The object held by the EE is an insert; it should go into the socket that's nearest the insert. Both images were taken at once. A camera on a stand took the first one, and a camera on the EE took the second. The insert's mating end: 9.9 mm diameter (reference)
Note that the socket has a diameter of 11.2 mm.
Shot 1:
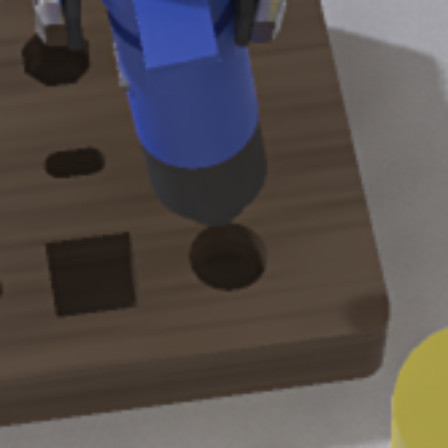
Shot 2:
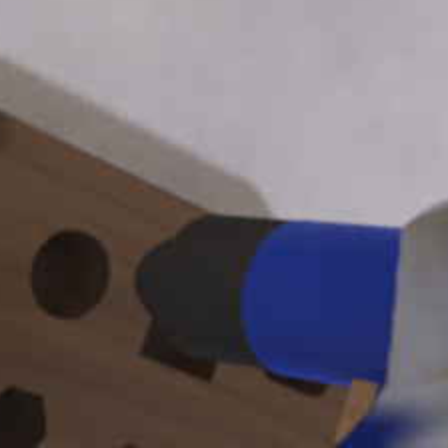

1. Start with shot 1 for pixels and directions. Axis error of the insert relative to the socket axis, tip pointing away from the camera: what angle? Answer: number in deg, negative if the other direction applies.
1
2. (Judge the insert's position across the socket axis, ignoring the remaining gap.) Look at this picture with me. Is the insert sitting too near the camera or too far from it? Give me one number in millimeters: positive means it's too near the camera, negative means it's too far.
+1.1 mm
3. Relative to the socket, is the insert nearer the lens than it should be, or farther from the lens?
Nearer
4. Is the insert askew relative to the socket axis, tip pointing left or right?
right
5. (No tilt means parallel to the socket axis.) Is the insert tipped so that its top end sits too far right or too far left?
left
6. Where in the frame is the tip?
(215, 204)
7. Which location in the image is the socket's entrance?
(228, 256)
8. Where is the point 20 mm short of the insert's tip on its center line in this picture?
(199, 128)
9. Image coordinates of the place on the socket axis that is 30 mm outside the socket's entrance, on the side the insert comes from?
(234, 145)
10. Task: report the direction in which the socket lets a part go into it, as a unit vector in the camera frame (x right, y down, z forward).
[0.03, 0.54, 0.84]
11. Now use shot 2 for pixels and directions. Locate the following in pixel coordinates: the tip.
(158, 278)
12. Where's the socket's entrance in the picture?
(70, 274)
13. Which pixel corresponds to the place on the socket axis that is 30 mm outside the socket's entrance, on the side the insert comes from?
(207, 280)
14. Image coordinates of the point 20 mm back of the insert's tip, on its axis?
(275, 293)
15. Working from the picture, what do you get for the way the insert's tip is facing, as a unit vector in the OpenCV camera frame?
[-0.76, 0.06, 0.64]
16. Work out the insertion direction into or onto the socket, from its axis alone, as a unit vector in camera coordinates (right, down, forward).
[-0.68, 0.14, 0.72]
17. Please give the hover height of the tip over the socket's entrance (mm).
16.3
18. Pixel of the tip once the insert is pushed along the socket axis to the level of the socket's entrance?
(87, 275)
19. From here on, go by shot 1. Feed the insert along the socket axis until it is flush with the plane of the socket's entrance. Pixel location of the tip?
(212, 262)
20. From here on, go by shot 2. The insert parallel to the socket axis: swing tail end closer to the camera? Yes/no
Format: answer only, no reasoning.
yes
